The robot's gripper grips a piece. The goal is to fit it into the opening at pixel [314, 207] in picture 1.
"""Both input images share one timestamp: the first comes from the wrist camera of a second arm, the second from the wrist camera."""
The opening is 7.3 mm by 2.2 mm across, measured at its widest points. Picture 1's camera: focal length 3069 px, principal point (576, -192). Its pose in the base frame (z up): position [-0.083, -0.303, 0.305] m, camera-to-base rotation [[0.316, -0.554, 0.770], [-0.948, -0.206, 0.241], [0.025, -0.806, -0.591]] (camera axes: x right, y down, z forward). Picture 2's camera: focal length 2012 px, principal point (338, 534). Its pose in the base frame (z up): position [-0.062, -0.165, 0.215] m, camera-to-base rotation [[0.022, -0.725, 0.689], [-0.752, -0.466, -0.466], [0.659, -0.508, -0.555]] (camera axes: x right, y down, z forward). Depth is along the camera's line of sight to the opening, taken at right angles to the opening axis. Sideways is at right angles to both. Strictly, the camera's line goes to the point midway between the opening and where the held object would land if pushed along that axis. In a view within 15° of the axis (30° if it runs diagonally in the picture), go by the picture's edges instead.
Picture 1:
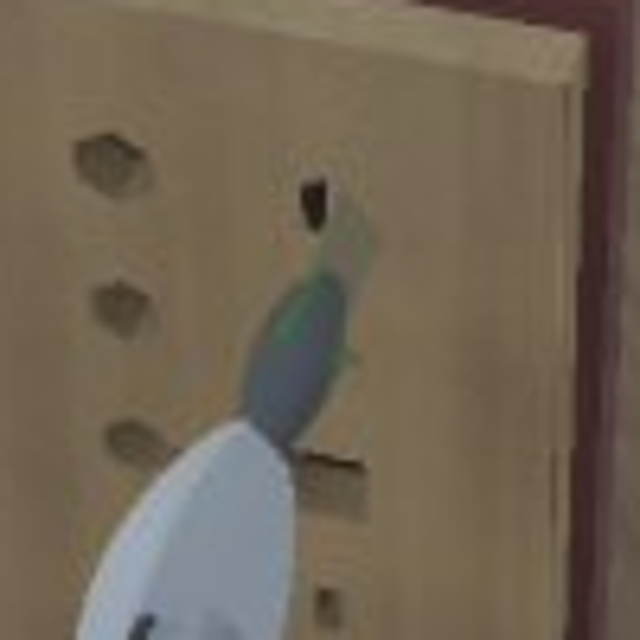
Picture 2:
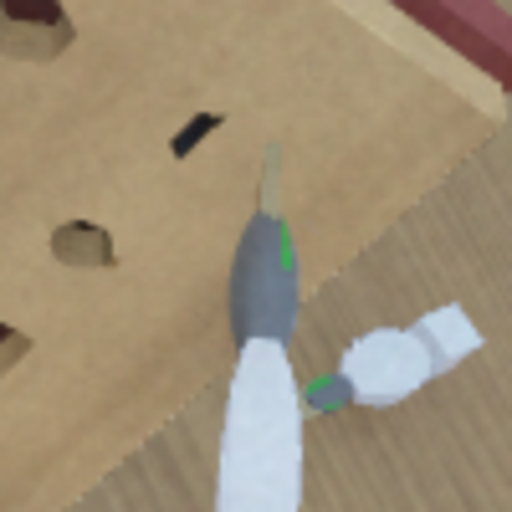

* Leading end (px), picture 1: (356, 213)
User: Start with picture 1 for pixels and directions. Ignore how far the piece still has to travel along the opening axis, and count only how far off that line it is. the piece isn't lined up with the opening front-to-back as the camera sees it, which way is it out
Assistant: forward, toward the camera
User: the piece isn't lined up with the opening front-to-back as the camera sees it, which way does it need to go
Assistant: back, away from the camera
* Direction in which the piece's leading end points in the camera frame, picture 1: [0.25, -0.62, 0.75]
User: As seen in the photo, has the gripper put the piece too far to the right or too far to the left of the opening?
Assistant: It has put it too far to the right.
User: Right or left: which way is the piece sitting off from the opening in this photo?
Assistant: right
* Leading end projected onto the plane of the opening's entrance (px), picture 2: (269, 131)
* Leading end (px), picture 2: (270, 162)
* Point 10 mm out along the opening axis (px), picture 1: (277, 287)
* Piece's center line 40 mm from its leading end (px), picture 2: (254, 499)
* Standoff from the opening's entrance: 4.6 mm
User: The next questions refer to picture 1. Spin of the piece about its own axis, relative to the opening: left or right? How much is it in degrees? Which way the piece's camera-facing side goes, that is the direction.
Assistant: Left, 34°
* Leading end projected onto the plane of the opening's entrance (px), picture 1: (372, 177)
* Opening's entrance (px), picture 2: (193, 134)
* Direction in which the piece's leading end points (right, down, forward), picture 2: [0.01, -0.79, 0.62]
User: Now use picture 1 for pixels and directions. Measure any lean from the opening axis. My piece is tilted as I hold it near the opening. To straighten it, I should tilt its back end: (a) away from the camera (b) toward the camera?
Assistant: b
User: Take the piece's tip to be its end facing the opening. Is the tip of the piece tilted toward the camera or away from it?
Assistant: toward
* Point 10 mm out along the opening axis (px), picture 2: (191, 203)
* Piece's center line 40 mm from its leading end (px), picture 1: (192, 601)
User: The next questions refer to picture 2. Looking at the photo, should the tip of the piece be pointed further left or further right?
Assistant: It should be pointed further left.
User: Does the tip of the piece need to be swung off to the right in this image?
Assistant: No.
